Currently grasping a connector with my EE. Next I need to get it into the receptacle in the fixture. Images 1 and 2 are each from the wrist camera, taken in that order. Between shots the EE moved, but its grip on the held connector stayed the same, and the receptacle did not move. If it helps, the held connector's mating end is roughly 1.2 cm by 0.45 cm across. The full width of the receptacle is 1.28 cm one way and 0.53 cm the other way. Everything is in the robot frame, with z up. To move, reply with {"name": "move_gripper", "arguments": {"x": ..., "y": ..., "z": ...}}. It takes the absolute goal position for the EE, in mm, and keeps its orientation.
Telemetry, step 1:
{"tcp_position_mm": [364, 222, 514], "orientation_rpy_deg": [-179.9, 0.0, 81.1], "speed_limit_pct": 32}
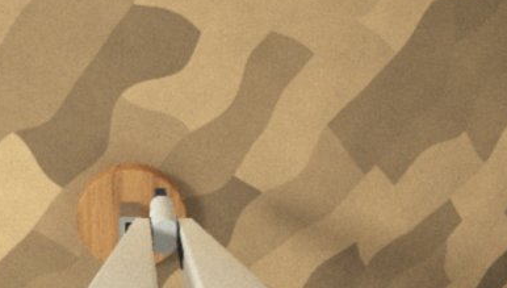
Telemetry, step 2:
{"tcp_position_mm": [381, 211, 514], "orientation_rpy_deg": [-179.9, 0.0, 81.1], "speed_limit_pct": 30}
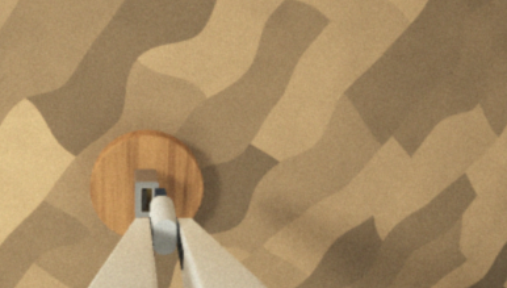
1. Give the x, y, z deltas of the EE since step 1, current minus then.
[17, -11, 0]
